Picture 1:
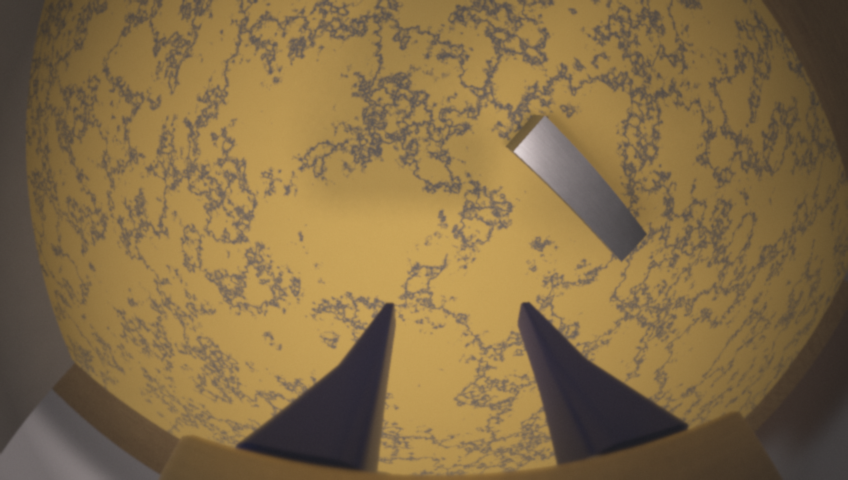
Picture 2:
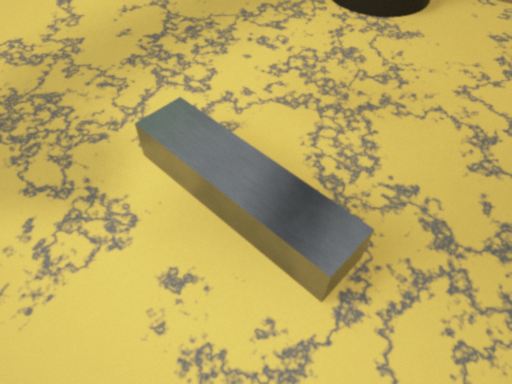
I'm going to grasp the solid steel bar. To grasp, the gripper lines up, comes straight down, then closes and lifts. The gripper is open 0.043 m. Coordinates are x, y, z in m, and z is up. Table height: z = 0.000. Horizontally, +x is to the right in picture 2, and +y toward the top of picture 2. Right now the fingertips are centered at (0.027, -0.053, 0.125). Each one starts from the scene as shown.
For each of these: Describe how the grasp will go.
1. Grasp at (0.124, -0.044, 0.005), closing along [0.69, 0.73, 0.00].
It's held firmly, and lifts cleanly.
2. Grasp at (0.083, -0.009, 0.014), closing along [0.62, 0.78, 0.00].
It swings in the fingers, since they grip too far from its center of mass.
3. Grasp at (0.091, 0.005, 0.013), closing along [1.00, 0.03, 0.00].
It slips out as the fingers close.
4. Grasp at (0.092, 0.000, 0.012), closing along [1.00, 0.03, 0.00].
It slips out as the fingers close.
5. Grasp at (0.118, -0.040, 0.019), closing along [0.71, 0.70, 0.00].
It's held firmly, and lifts cleanly.
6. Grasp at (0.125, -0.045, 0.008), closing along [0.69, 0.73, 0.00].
It's held firmly, and lifts cleanly.
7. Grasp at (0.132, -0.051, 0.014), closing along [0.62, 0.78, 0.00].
It's held firmly, and lifts cleanly.
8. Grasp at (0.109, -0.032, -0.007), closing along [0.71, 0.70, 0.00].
A finger hits the table on the way in.
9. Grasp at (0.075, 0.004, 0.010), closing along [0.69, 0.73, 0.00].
The fingers miss it, and close on air.
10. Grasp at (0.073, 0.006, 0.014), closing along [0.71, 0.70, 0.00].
The fingers miss it, and close on air.
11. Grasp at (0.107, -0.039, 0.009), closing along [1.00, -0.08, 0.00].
A finger hits the solid steel bar on the way in.
